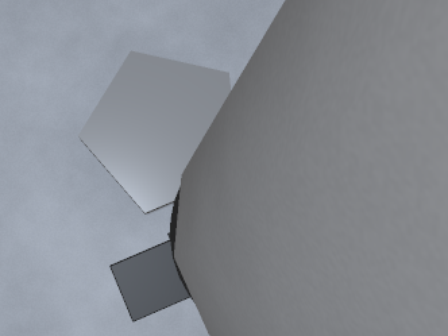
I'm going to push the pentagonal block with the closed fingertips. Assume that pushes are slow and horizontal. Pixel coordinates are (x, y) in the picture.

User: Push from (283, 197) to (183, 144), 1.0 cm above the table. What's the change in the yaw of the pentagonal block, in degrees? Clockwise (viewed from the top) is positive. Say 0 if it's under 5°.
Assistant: 0
